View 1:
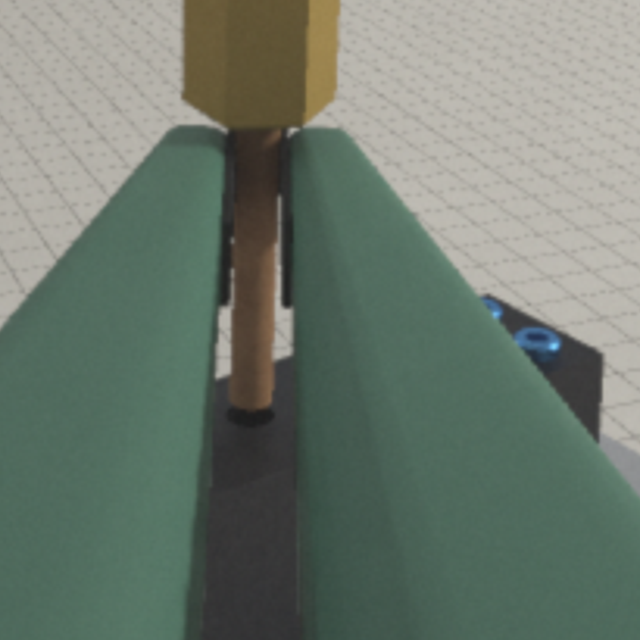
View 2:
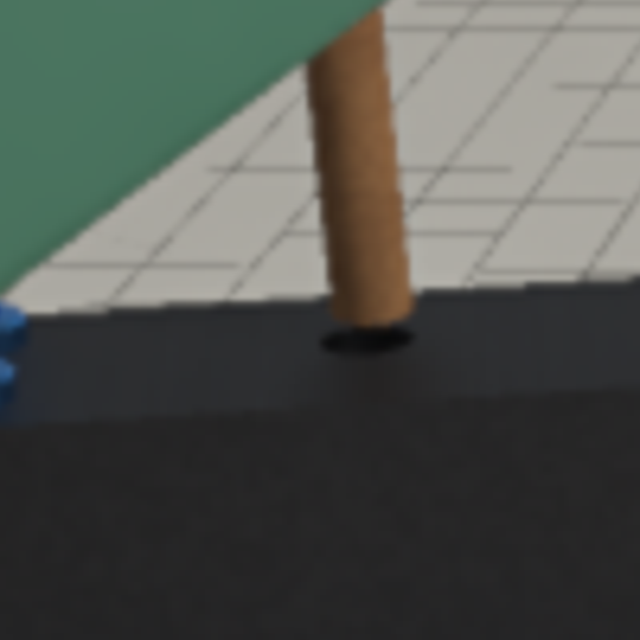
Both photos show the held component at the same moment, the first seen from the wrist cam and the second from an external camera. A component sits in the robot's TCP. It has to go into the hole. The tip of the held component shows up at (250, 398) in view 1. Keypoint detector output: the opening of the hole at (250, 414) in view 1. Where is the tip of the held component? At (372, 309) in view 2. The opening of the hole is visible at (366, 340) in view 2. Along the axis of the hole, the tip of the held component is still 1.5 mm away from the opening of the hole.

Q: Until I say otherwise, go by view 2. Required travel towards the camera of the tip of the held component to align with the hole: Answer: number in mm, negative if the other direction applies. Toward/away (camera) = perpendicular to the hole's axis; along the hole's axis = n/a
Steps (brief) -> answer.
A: View 2: tip at (372, 309), hole at (366, 340)
View 1: tip at (250, 398), hole at (250, 414)
Let g be the gap along the axis, d the offset away from view 2's camera, and s the offset to the right in view 2
s ≈ 0.4 mm
In view 2 it looks 1.5 mm out along the axis: 0.95 g + 0.3 d = 1.5
In view 1 it looks 0.1 mm across the axis (right is positive): -0.6 d + 0.8 s = 0.1
Solving: g = 1.5 mm, d = 0.4 mm
=> 0.4
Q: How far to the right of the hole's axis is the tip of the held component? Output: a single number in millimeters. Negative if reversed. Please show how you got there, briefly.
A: Tip at (372, 309), hole at (366, 340)
Gap along the axis ≈ 1.5 mm
Pushed straight in, it lands at (374, 337)
Its miss has a component of 7.5 px to the right
Scale that way ≈ 20.2 px/mm
Offset = 7.5 / 20.2 = 0.4 mm
=> 0.4
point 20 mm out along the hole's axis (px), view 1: (252, 218)
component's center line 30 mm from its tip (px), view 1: (258, 109)
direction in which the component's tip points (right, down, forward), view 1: [-0.03, 0.96, 0.28]
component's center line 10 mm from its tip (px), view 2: (351, 120)
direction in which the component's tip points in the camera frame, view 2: [0.08, 0.95, 0.31]
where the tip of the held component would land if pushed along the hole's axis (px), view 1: (250, 412)
